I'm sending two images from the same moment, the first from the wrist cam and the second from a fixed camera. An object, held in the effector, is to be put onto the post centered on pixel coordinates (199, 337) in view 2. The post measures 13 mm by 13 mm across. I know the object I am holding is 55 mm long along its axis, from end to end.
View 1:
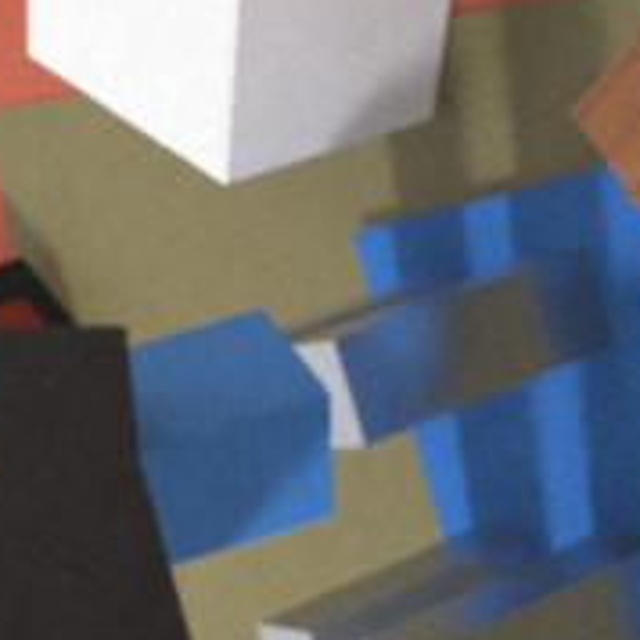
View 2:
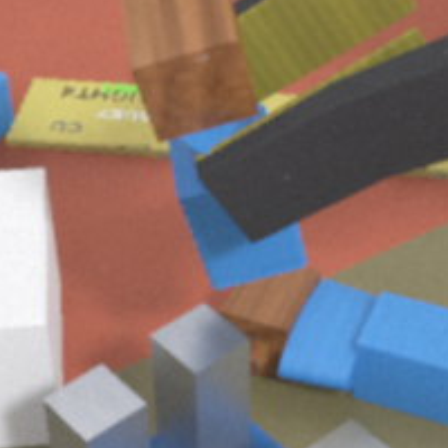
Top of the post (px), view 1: [317, 396]
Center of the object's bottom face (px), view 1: [296, 411]
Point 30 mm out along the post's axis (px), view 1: [106, 478]
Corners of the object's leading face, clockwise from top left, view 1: [259, 302], [332, 392], [333, 521], [265, 426]
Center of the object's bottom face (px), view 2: [252, 244]
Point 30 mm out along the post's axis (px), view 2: [194, 209]
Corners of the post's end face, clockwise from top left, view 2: [149, 335], [203, 303], [249, 339], [195, 373]
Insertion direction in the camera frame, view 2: [0.05, 0.75, 0.66]
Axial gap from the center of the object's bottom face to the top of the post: 13 mm
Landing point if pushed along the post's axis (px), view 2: [252, 296]
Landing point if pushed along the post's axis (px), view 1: [389, 374]
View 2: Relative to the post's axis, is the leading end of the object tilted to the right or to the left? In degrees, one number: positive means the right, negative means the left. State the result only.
12
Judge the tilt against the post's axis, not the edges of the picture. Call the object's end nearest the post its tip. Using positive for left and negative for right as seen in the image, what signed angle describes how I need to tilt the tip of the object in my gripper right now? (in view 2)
12°
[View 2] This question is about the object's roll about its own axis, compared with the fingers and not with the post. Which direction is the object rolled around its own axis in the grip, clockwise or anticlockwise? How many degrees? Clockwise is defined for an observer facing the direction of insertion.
1 degree clockwise
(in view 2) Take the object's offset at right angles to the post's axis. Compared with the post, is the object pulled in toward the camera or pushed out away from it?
Pushed out
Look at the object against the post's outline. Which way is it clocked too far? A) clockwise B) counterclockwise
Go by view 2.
A
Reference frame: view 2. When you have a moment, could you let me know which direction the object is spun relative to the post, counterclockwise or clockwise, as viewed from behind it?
Clockwise
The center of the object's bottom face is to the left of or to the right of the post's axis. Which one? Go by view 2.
Right
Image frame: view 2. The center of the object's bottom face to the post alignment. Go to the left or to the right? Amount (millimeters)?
10 mm left
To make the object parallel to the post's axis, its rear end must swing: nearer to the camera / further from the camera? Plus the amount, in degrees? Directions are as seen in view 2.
8 degrees further
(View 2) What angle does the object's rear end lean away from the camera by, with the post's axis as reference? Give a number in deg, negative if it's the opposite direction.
-8
